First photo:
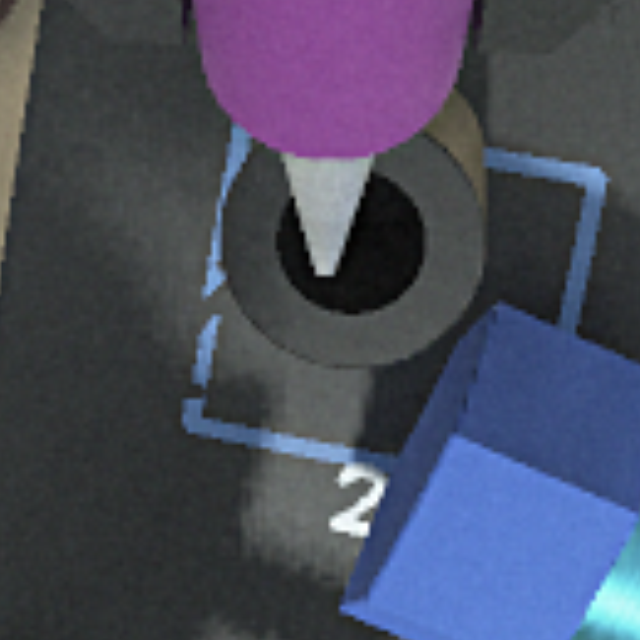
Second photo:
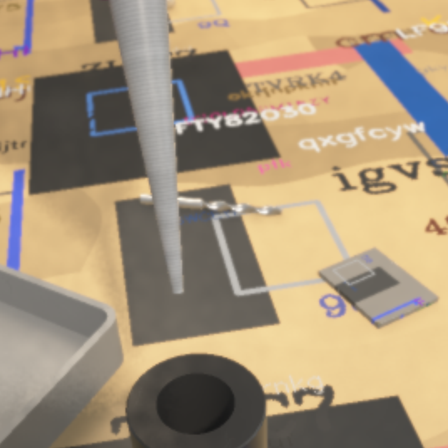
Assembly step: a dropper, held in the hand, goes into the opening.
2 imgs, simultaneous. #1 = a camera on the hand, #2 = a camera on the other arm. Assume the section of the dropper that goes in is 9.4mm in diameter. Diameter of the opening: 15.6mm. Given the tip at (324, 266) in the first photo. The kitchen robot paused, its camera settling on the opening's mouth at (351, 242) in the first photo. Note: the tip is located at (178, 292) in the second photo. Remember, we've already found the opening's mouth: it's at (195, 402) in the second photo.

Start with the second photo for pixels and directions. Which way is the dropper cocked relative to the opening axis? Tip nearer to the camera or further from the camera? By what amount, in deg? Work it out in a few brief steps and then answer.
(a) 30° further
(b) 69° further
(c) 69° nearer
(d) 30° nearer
If it were straight, the dropper would be seen about 49° from end-on
It's seen about 79° from end-on
Its rear end leans 79 - 49 = 30° further from the camera, so its tip points nearer to the camera
Answer: d

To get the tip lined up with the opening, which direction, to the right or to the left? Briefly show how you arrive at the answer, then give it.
Tip at (178, 292), opening at (195, 402)
Gap along the axis ≈ 25.9 mm
Pushed straight in, it lands at (188, 390)
Its miss has a component of 5.4 px to the left
Scale that way ≈ 5.05 px/mm
Offset = 5.4 / 5.05 = 1.1 mm
Answer: Right

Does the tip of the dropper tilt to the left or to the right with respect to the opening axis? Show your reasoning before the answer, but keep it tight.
Tip at (178, 292)
30 mm back along its center line: (153, 113)
If it were straight, that would be at (161, 134)
The difference has a component of 6.2 px to the left
At about 6.5 px/mm, that's 6.2 / 6.5 = 1.0 mm
Its rear end leans asin(1.0 / 30) = 2° that way, so its tip points to the right
Answer: Right

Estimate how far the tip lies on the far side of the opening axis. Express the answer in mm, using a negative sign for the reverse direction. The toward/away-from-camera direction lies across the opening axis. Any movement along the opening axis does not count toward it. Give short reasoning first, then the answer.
The second photo: tip at (178, 292), opening at (195, 402)
The first photo: tip at (324, 266), opening at (351, 242)
Let g be the gap along the axis, d the offset away from the second photo's camera, and s the offset to the right in the second photo
s ≈ -1.1 mm
In the second photo it looks 19.1 mm out along the axis: 0.65 g + 0.76 d = 19.1
In the first photo it looks 2.8 mm out along the axis: 0.22 g - 0.97 d - 0.1 s = 2.8
Solving: g = 25.8 mm, d = 3.1 mm
Answer: 3.1
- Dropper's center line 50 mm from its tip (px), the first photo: (331, 36)
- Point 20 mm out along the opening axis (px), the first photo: (333, 287)
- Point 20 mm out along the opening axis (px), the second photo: (188, 329)
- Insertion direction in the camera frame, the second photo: [0.10, 0.72, 0.69]
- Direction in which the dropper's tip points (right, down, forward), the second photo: [0.14, 0.96, 0.24]
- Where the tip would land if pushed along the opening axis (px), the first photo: (348, 210)
